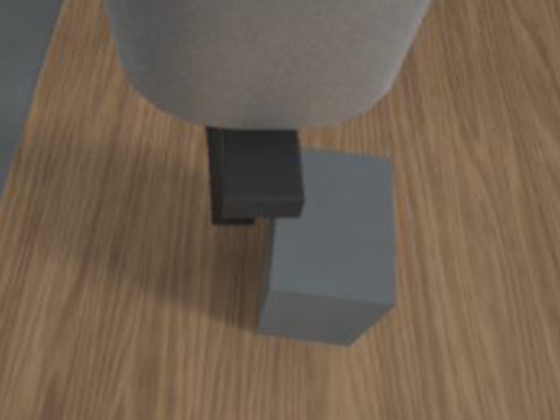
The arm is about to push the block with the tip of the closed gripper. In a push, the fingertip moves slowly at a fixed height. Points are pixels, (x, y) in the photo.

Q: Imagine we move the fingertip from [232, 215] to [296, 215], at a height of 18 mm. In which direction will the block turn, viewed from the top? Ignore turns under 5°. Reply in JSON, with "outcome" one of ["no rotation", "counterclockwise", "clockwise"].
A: {"outcome": "clockwise"}
